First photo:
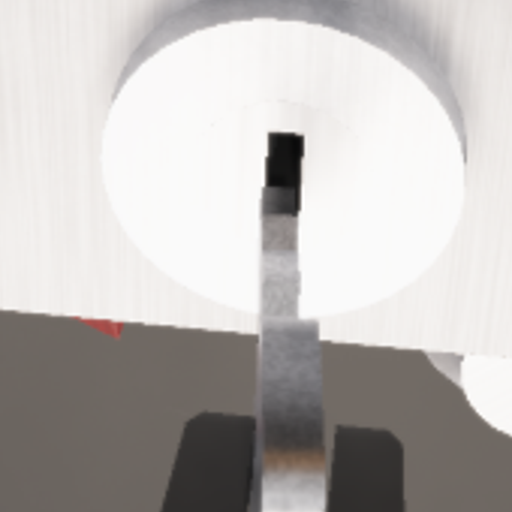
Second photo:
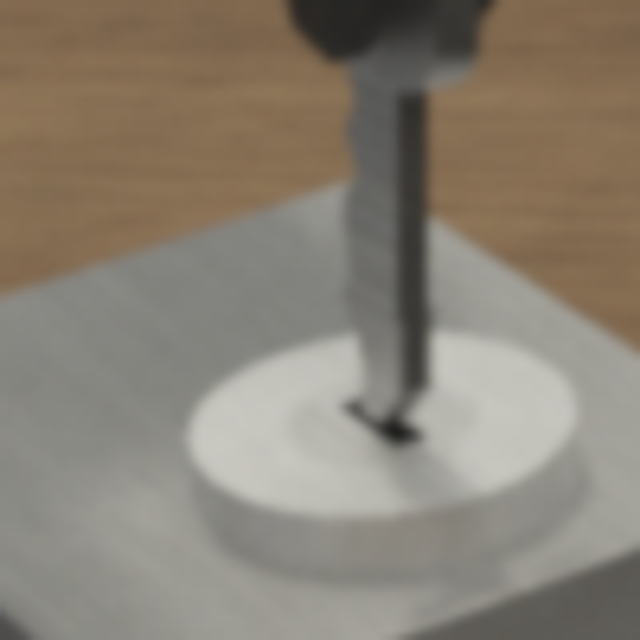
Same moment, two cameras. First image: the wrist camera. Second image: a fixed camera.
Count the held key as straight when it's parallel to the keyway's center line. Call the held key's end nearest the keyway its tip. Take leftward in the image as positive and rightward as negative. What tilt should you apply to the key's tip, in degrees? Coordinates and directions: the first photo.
-5°
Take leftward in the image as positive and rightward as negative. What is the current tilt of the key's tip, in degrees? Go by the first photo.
5°
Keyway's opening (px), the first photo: [283, 177]
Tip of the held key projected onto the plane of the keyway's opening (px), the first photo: [278, 190]
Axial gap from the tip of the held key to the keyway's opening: 1 mm
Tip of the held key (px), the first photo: [276, 200]
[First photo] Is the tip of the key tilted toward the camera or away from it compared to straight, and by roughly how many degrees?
Away from the camera, 4°
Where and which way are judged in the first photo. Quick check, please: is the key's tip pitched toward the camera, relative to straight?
No
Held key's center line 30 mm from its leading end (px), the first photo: [281, 436]
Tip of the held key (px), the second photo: [386, 413]
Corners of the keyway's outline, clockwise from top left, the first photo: [266, 129], [304, 133], [299, 223], [263, 219]
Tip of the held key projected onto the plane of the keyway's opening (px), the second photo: [387, 429]
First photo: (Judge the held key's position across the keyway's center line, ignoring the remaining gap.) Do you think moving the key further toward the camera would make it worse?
No
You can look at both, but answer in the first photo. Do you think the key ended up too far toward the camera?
No
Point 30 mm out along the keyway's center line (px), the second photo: [356, 61]
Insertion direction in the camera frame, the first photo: [0.02, -0.70, 0.71]
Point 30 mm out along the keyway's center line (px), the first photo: [245, 428]
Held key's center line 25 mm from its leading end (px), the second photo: [382, 98]
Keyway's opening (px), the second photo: [382, 421]
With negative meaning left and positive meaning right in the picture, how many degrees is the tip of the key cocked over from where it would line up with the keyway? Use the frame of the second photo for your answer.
-3°
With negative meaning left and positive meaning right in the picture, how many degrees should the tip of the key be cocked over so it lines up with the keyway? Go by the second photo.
3°
